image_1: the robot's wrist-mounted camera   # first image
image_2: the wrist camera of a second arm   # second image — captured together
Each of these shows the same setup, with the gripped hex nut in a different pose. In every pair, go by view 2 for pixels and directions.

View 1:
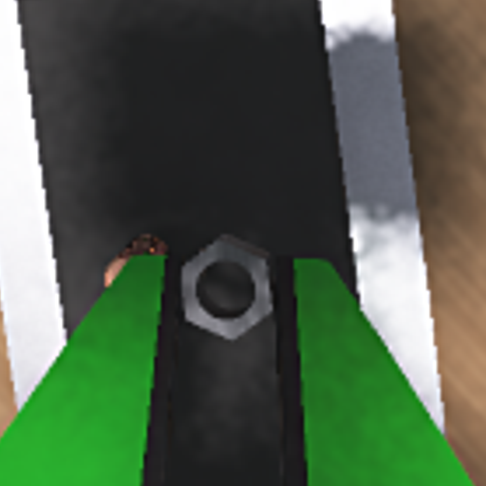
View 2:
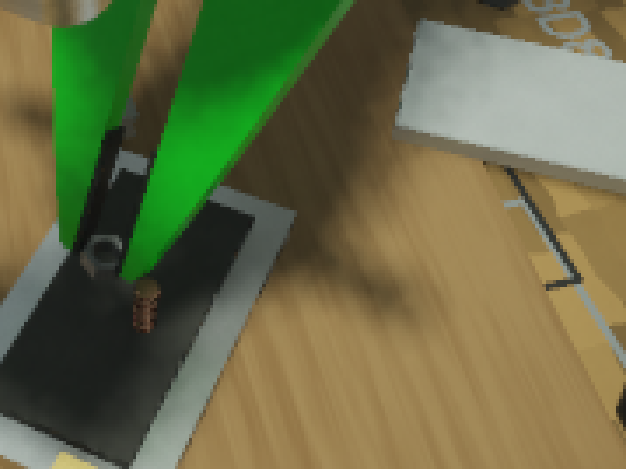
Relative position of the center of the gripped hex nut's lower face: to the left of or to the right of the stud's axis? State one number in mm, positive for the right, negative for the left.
-11

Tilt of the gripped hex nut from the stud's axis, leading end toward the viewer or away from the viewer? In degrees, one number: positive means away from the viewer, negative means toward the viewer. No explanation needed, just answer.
3.0

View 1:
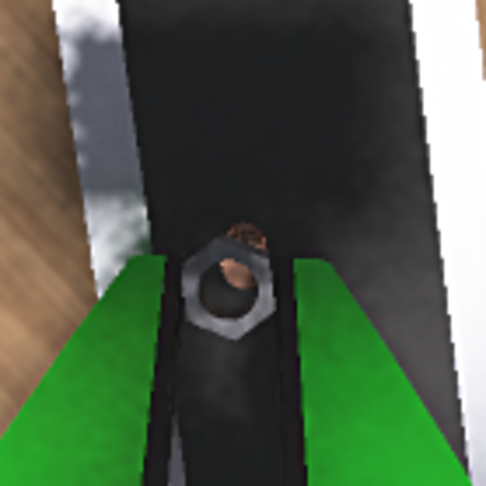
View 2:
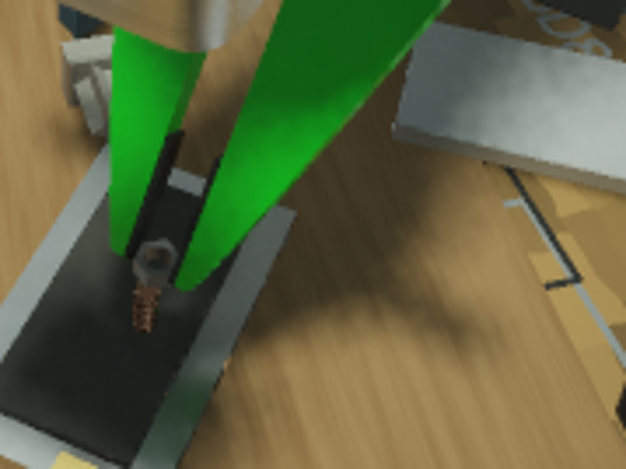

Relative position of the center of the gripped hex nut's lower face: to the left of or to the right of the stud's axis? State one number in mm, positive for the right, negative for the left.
2

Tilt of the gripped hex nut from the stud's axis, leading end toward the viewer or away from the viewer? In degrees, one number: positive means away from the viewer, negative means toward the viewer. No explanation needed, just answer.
1.0

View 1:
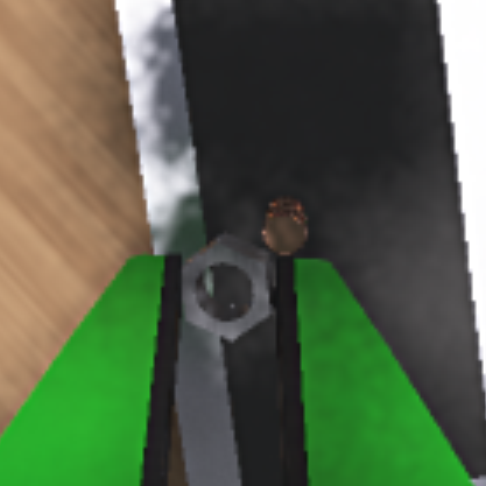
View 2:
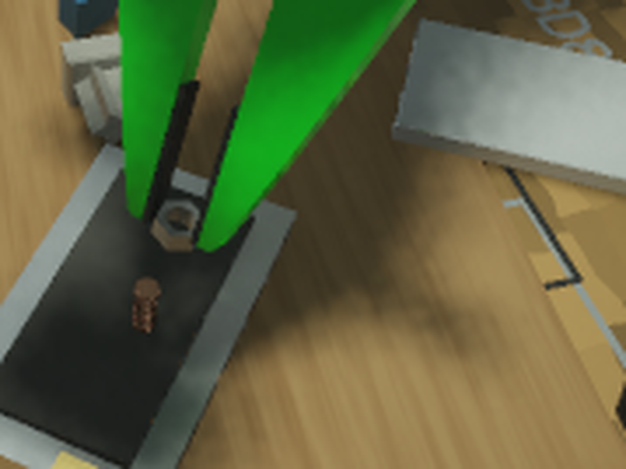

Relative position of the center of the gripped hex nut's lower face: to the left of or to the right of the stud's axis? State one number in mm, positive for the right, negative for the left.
5

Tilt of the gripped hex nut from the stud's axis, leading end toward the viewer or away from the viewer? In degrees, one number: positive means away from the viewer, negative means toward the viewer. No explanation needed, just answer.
0.1

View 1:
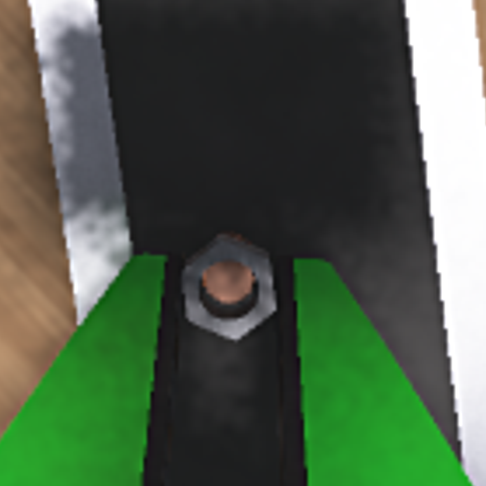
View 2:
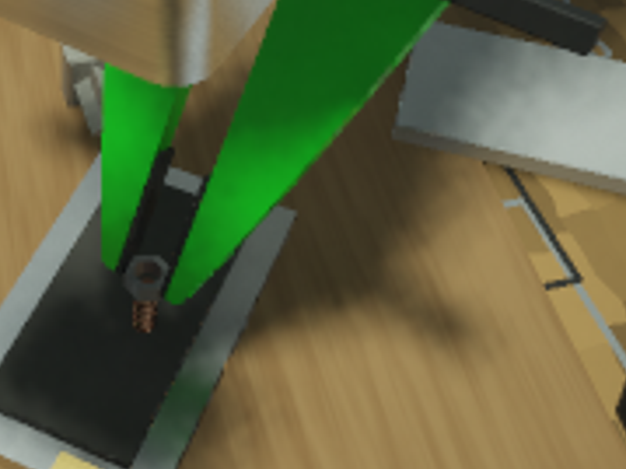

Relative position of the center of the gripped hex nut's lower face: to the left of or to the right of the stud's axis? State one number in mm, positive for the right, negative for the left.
0

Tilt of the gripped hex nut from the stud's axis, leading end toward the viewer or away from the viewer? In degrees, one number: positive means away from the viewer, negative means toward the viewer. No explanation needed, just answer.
0.0

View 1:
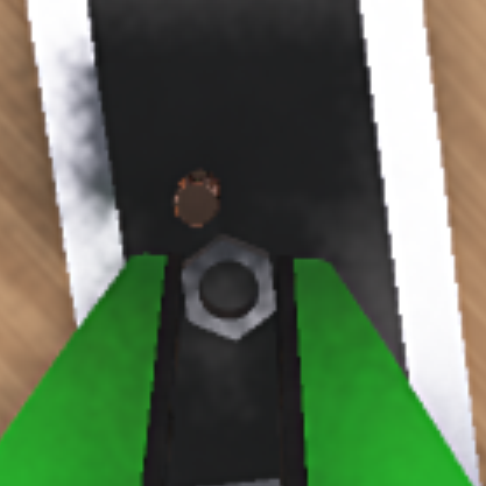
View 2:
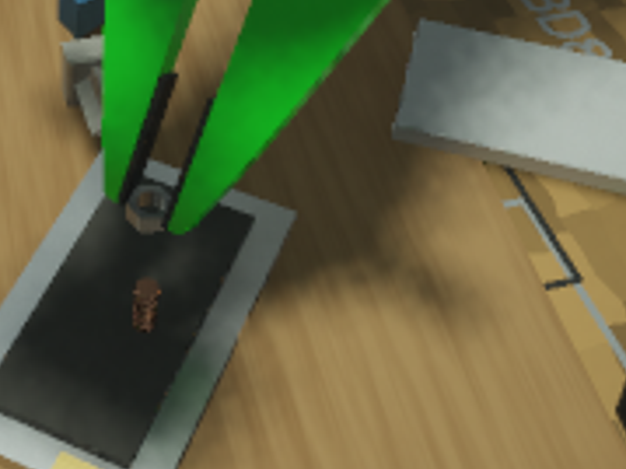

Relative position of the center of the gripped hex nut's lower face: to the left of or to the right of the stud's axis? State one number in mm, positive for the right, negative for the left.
-1

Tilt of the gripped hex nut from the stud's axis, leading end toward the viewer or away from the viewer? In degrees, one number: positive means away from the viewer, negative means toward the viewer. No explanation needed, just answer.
0.0

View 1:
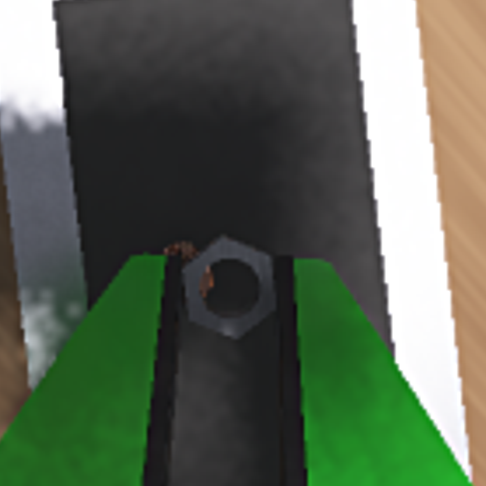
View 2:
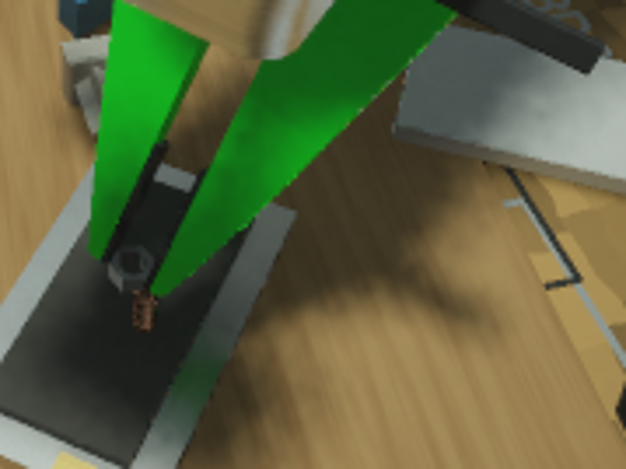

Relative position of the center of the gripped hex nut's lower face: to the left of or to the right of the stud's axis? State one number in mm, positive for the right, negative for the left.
-4

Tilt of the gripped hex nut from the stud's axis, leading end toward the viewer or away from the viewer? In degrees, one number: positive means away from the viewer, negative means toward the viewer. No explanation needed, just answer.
1.8
